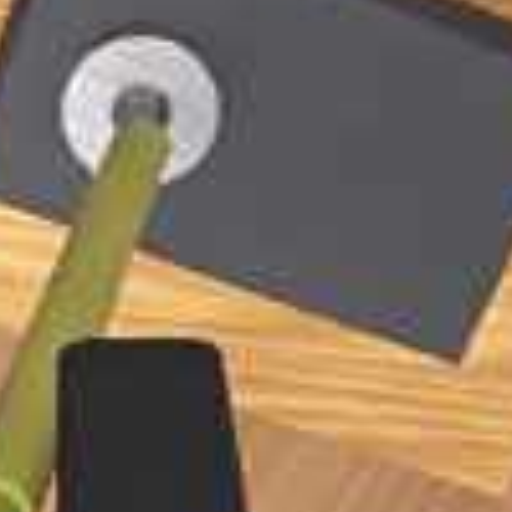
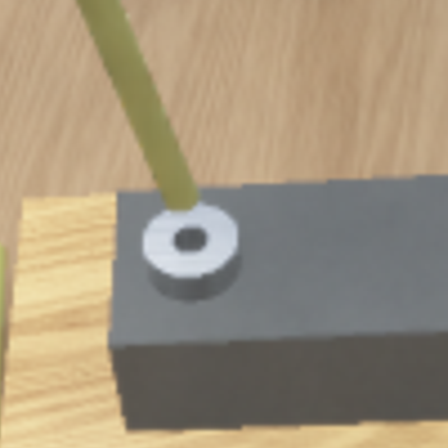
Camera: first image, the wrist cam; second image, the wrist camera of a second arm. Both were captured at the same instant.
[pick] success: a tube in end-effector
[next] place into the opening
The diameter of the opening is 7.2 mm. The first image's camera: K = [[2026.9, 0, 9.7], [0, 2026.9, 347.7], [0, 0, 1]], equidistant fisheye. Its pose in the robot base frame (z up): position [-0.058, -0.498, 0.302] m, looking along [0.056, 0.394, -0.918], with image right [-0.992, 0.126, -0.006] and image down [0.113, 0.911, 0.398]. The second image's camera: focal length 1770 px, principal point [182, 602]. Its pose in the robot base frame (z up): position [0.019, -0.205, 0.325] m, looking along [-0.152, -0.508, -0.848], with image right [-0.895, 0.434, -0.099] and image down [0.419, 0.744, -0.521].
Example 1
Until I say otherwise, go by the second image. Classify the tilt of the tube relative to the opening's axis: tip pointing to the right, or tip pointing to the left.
right
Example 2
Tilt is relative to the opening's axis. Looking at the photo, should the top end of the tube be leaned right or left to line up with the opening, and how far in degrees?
Right, 10°
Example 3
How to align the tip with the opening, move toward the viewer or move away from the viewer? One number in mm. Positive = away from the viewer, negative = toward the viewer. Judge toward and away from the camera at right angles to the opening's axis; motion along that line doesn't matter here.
0.5
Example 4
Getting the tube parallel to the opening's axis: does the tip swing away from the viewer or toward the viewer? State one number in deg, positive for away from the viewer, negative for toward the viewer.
-5
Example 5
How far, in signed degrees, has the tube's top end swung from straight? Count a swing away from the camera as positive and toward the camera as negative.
-5°
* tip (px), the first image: [141, 145]
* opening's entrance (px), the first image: [140, 112]
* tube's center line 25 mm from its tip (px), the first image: [107, 228]
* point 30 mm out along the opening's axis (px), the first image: [156, 195]
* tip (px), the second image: [182, 198]
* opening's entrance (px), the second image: [190, 239]
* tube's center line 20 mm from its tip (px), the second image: [152, 128]
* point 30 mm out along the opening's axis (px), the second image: [174, 121]
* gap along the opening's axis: 11.6 mm
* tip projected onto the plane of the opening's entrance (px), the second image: [188, 242]
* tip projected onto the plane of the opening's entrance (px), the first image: [135, 115]
